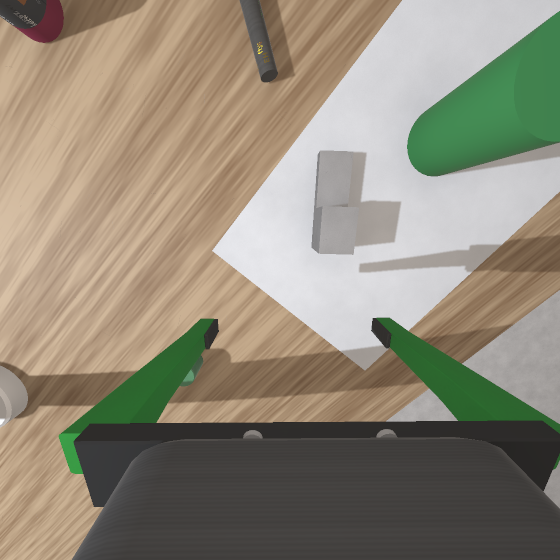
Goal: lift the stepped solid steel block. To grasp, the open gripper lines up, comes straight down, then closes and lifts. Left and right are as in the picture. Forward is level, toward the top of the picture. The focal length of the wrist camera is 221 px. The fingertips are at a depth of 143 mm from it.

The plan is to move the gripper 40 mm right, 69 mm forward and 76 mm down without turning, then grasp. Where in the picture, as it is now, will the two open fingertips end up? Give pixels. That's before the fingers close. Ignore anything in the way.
(279, 216) and (389, 216)

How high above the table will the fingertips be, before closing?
38 mm

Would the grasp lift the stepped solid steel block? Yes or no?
Yes

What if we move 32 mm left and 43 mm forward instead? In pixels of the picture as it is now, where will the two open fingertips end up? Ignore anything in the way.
(159, 259) and (325, 258)

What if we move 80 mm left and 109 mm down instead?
(173, 280) and (261, 280)

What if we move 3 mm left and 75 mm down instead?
(235, 290) and (337, 289)

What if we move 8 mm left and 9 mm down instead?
(211, 319) and (355, 318)

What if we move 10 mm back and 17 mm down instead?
(225, 327) and (360, 326)

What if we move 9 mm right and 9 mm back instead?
(233, 337) and (383, 336)

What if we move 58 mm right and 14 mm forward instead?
(308, 304) and (465, 303)

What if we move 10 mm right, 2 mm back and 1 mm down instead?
(235, 327) and (386, 326)
